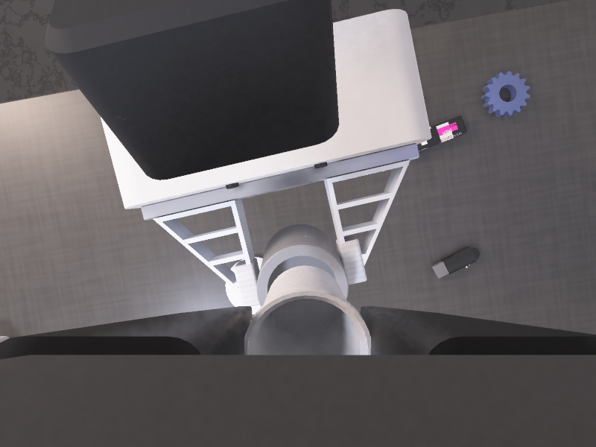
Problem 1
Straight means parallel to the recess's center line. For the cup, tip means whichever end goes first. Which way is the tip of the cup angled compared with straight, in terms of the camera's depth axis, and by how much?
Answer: Away from the camera, 2°

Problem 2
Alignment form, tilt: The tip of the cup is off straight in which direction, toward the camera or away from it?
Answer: The tip is off straight by 2° away from the camera.

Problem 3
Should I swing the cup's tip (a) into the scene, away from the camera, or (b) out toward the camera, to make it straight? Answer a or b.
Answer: b

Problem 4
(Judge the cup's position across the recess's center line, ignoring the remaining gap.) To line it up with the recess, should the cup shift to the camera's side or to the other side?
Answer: the other side

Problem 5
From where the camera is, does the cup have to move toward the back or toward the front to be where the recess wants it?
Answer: back
